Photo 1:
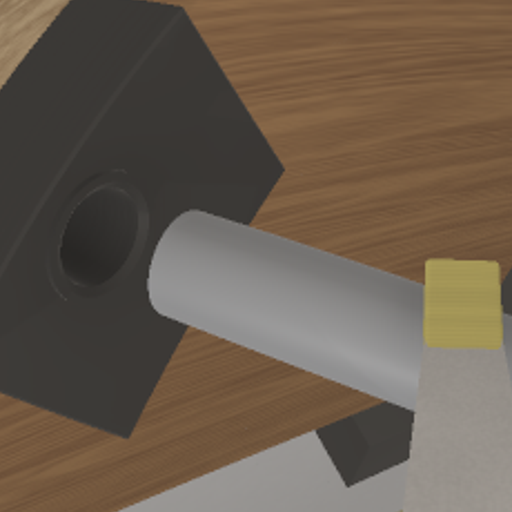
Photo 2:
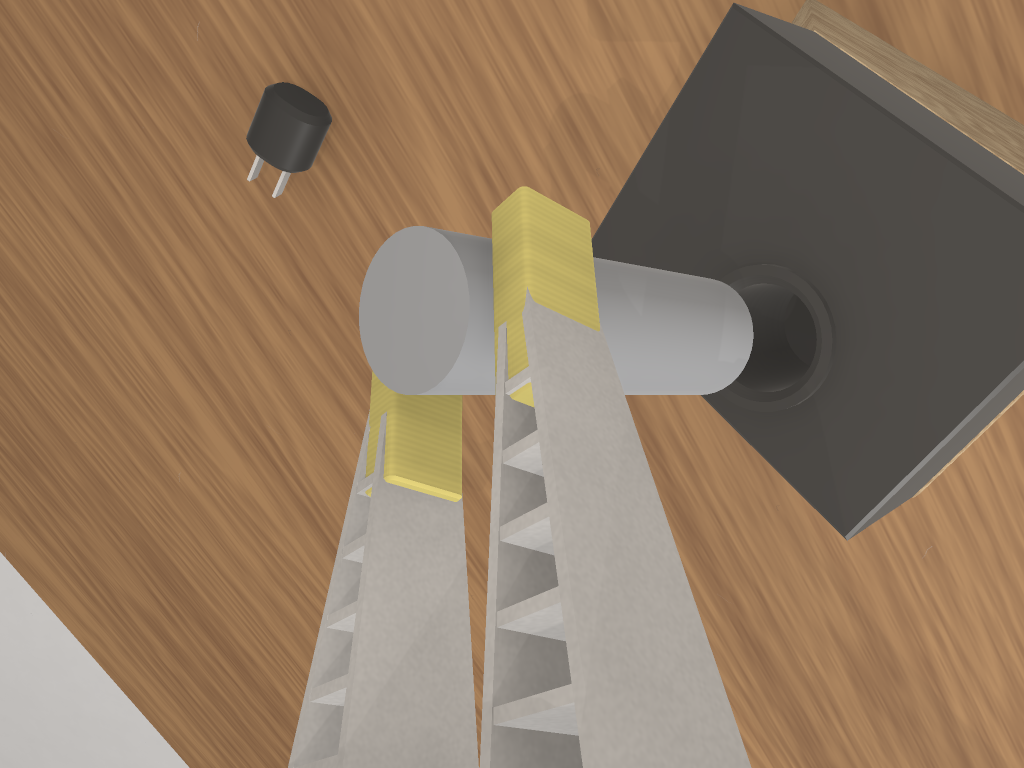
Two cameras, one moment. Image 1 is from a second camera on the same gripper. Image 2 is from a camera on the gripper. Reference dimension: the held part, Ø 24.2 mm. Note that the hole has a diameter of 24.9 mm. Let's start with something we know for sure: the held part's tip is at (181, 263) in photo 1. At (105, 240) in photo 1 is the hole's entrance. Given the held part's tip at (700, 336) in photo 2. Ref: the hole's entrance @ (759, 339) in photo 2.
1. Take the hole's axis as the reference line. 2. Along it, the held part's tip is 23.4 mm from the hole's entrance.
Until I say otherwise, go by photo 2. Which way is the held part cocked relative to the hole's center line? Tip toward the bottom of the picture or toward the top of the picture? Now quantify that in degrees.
down, 8°

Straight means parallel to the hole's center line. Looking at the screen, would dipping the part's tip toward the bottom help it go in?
No

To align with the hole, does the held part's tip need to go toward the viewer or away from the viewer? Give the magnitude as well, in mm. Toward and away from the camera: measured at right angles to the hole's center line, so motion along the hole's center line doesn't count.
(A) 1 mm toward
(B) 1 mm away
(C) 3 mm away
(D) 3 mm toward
A

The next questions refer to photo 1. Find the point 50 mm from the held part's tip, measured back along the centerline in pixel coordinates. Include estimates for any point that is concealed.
(386, 335)

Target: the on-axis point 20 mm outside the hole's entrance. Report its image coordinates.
(161, 267)

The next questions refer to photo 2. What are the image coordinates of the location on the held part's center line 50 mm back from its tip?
(541, 322)

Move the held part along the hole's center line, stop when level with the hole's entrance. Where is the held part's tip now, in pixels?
(753, 326)

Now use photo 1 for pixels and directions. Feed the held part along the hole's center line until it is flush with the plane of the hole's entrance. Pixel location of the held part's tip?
(114, 231)

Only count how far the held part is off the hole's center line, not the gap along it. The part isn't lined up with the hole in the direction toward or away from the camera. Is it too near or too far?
Too far

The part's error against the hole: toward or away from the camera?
Away
